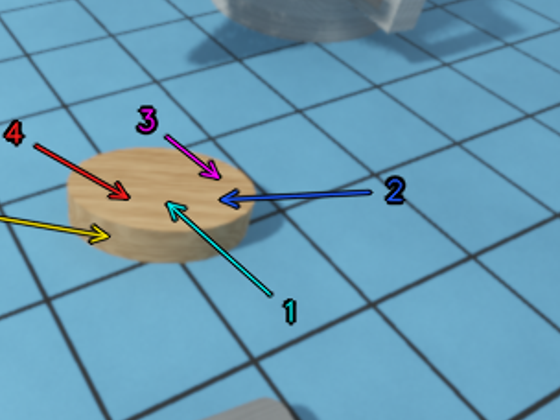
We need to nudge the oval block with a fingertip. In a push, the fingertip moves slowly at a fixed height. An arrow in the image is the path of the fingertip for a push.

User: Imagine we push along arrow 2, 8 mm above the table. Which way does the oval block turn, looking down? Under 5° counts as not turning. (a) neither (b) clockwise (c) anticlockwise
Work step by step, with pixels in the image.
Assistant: The push goes from [369, 192] to [222, 199].
In the image, it goes mostly left.
The center of mass is at [159, 203].
The push's line passes through the center of mass.
Pushing left, through the center of mass, slides it with almost no turn.
Answer: a
